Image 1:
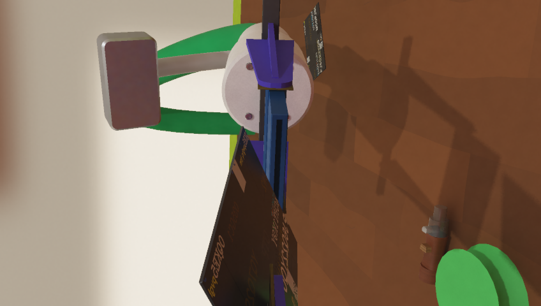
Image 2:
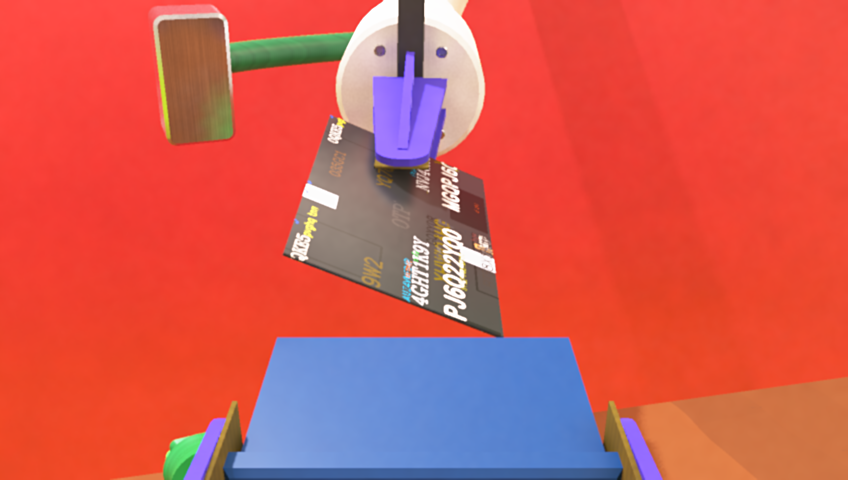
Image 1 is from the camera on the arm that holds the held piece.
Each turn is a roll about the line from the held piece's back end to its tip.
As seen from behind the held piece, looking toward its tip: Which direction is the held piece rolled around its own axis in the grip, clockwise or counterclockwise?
Counterclockwise
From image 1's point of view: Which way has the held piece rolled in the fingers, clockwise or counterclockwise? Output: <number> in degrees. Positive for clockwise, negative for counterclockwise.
-23
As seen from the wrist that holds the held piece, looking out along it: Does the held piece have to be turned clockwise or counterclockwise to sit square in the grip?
Clockwise
